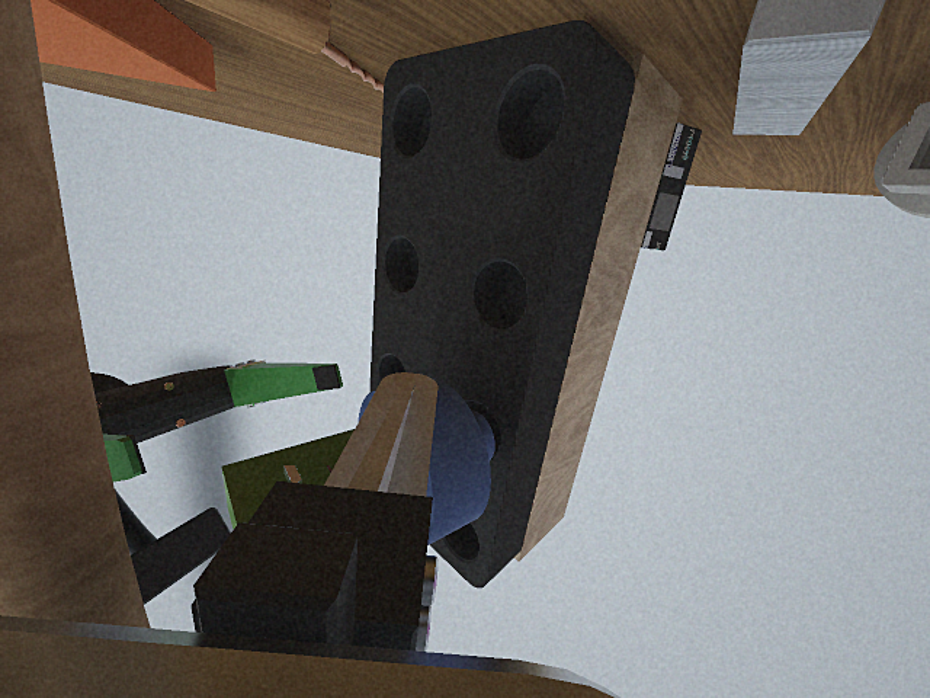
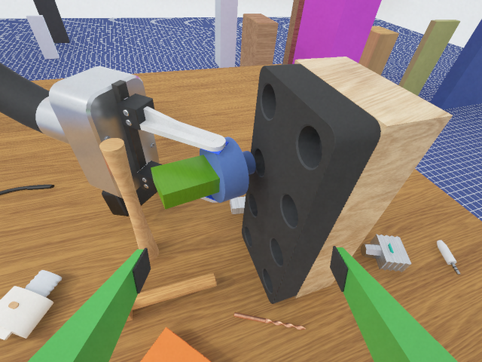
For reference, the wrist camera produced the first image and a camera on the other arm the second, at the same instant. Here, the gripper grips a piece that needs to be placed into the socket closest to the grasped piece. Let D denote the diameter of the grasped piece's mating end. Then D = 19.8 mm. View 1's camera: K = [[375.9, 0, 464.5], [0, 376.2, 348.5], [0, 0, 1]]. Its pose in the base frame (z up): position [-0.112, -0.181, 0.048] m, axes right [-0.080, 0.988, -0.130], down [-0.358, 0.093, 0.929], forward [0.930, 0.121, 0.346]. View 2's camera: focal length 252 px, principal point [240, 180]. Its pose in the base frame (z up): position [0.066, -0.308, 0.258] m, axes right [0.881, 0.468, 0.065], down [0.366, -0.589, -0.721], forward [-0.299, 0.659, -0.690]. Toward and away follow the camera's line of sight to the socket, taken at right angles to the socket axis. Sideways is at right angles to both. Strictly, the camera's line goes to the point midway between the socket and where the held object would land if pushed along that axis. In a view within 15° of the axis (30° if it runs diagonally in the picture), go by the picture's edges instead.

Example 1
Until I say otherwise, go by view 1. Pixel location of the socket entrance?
[475, 430]

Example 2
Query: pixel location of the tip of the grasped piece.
[477, 436]

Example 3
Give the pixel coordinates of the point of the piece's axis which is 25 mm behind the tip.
[418, 458]

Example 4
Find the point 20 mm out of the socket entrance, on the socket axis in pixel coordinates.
[437, 449]

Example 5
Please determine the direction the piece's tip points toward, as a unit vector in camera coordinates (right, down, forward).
[0.78, -0.14, 0.60]

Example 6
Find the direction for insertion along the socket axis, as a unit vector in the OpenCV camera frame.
[0.68, -0.17, 0.72]

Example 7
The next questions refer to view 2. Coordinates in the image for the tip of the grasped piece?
[249, 162]

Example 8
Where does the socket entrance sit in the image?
[258, 162]

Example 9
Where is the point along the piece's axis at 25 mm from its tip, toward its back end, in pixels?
[222, 169]

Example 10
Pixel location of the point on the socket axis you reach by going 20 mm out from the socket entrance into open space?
[235, 166]

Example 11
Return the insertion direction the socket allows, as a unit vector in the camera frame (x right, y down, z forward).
[0.94, -0.19, 0.29]

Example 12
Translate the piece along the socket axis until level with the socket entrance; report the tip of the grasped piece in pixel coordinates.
[255, 161]

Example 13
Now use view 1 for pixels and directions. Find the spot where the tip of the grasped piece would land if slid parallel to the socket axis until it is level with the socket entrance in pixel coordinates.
[486, 431]

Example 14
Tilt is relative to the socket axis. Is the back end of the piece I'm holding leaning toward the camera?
No.

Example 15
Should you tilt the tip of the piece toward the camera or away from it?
away

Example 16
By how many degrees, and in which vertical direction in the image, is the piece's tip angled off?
6° down

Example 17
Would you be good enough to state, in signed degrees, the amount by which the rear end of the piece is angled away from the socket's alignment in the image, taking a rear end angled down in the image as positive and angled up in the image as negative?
-6°

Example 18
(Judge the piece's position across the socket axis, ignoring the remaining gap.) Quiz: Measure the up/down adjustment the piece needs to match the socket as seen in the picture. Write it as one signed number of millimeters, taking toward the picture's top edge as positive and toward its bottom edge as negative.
+2 mm

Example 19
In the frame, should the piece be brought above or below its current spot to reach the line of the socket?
Above

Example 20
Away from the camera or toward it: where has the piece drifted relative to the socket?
Toward it

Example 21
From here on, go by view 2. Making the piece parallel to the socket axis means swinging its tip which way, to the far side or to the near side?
Near side

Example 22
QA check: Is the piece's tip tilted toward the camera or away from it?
The tip is tilted 8° away from the camera.
